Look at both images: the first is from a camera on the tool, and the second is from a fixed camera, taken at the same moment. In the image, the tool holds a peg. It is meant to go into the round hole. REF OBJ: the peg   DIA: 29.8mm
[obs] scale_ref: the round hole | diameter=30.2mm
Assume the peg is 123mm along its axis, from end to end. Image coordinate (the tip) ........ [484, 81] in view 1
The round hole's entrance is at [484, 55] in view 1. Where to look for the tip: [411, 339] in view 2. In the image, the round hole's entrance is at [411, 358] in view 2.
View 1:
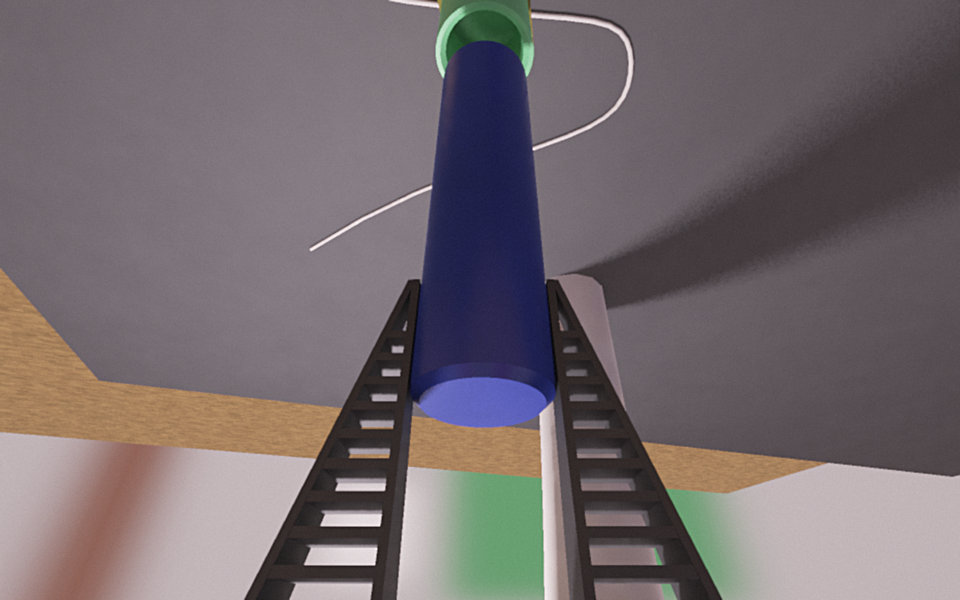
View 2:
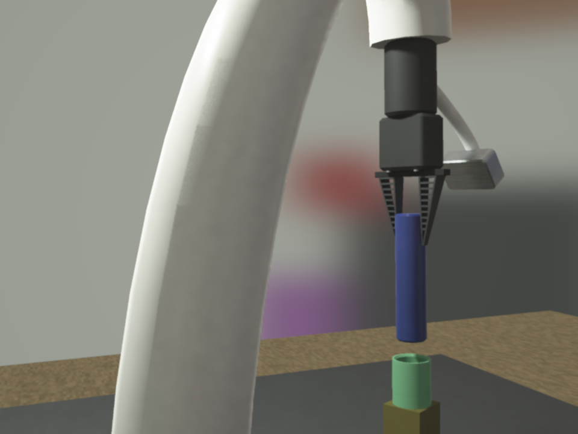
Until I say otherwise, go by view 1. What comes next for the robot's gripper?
It's lined up and straight, so push it straight in.

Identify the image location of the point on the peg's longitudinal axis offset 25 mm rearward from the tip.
[484, 121]

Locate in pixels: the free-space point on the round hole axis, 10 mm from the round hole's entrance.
[484, 69]

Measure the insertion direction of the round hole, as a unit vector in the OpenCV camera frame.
[0.00, -0.82, 0.58]

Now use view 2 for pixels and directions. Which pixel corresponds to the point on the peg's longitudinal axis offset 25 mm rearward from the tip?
[411, 314]

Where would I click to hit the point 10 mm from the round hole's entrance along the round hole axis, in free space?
[411, 348]

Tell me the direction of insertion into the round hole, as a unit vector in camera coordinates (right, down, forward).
[0.01, 1.00, 0.04]

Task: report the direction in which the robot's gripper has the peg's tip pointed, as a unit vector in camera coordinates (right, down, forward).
[0.01, 1.00, 0.03]

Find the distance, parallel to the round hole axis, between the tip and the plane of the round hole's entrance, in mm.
18.2 mm

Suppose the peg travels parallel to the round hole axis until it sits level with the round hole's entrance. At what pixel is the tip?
[411, 358]

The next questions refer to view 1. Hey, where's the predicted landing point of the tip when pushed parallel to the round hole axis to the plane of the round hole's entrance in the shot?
[484, 55]
